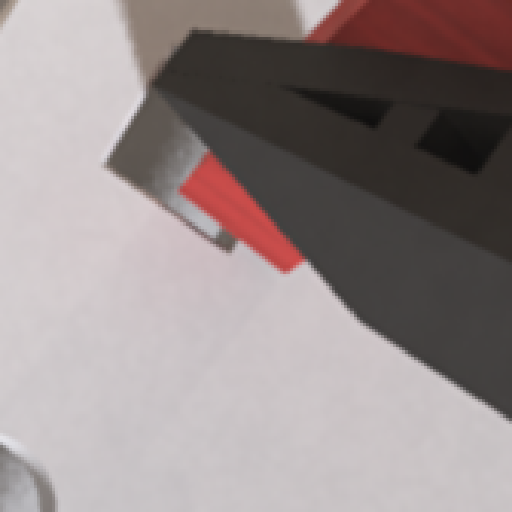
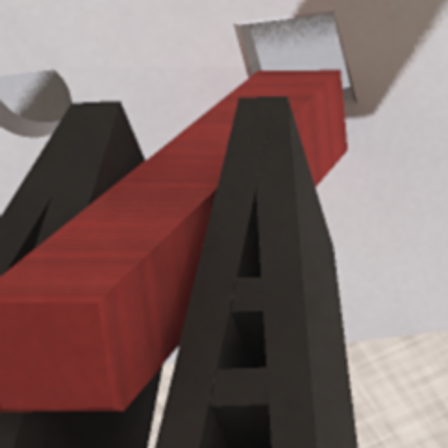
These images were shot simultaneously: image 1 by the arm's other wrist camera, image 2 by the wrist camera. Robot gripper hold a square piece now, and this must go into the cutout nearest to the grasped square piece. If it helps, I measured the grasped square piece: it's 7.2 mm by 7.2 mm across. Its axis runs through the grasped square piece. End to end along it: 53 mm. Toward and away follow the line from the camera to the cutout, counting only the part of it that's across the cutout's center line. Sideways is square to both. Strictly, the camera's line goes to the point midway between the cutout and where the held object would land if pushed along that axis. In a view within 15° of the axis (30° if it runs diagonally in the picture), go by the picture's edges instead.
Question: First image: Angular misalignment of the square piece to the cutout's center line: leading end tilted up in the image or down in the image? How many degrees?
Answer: 7 degrees down
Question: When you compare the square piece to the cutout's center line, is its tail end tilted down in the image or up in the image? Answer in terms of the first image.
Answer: up
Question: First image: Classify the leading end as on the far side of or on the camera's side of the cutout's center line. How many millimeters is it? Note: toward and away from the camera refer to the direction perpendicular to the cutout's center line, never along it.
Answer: 2.4 mm to the far side
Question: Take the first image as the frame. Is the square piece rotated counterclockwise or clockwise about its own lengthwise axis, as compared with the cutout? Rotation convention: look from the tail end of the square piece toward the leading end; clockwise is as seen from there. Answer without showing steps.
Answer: clockwise
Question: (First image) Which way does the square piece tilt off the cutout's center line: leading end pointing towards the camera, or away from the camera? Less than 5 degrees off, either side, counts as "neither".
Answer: away
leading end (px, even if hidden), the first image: (266, 184)
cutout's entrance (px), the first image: (202, 144)
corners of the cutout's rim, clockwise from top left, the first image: (177, 44), (296, 127), (227, 246), (106, 161)
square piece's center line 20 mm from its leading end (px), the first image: (353, 109)
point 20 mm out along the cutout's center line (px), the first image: (348, 92)
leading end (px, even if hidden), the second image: (304, 109)
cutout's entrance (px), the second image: (296, 63)
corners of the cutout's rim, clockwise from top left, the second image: (238, 26), (331, 14), (352, 100), (261, 111)
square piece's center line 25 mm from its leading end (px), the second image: (210, 199)
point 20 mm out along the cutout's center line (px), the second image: (243, 168)
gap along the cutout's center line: 0.9 mm
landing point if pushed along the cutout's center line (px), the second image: (306, 105)
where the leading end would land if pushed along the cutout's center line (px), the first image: (260, 186)
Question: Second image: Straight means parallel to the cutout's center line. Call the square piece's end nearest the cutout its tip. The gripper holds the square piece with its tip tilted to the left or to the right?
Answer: The tip is tilted to the right.
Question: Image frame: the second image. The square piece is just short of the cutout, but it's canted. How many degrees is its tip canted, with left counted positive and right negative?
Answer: -8°
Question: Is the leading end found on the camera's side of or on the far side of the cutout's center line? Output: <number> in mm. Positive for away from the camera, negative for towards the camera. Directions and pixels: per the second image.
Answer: 3.2
